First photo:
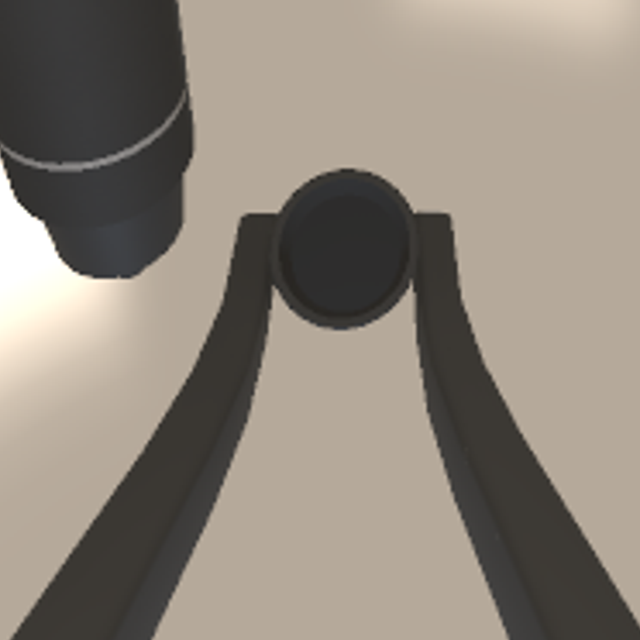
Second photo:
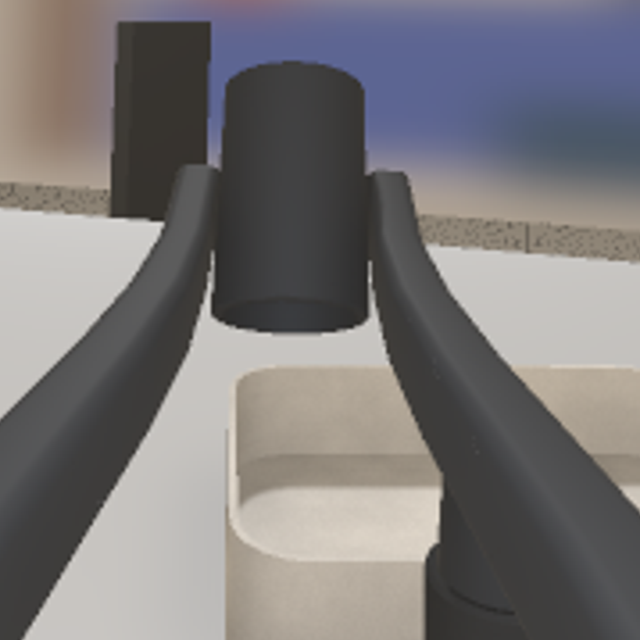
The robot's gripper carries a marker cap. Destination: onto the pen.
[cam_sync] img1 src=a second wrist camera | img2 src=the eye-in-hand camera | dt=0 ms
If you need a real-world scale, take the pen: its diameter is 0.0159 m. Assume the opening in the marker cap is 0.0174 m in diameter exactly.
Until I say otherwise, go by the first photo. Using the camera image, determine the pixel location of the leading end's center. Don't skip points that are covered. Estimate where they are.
(345, 246)

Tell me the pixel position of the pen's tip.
(129, 260)

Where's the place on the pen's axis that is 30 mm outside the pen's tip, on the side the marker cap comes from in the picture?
(155, 376)

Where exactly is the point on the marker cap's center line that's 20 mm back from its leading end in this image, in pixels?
(346, 250)

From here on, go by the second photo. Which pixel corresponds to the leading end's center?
(290, 317)

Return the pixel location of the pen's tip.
(505, 385)

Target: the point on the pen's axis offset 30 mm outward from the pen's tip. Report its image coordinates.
(506, 132)

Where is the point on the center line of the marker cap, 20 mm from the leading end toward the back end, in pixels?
(293, 165)

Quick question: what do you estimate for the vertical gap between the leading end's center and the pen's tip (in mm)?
5.6 mm

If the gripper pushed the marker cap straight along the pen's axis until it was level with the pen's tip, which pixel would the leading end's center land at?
(289, 364)

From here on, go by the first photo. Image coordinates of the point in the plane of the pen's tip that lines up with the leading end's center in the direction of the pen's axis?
(346, 222)

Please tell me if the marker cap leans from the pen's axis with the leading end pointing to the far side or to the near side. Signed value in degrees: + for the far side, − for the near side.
-29

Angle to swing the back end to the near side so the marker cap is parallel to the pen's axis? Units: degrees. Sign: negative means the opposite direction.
+29

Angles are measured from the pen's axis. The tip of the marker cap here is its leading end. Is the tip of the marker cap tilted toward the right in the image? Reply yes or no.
no

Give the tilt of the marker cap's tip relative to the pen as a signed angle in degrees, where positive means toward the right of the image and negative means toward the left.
-6°

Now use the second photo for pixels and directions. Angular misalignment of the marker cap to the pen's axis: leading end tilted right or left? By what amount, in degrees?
right, 3°

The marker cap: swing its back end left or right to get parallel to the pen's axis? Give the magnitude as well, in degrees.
right, 3°
